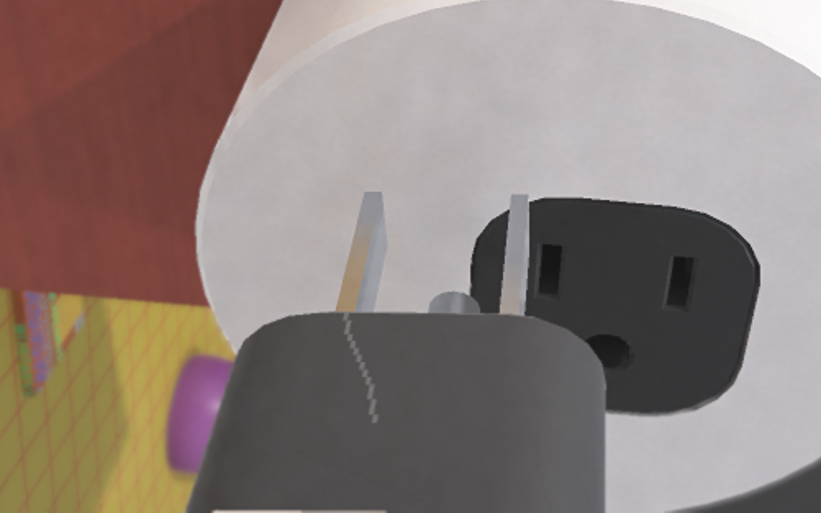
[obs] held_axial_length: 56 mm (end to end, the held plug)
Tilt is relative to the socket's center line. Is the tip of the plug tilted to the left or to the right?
The tip is tilted to the left.
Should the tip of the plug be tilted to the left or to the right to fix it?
The tip should be tilted to the right.
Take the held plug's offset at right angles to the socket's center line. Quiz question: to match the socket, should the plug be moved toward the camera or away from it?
Away from it
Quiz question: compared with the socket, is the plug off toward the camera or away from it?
Toward it
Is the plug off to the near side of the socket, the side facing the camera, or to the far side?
near
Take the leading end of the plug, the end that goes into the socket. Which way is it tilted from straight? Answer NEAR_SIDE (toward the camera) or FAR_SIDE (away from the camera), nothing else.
FAR_SIDE
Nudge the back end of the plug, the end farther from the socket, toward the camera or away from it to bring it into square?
Away from it
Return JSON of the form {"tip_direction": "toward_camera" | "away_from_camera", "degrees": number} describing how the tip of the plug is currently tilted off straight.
{"tip_direction": "away_from_camera", "degrees": 1.6}
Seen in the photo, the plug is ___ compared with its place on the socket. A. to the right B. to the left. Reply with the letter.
B
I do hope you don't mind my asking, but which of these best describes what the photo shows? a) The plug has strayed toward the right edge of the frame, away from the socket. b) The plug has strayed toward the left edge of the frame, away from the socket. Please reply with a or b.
b
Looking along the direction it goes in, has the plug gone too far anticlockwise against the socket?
Yes
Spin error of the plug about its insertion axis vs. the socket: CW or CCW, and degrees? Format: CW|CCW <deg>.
CCW 4.0
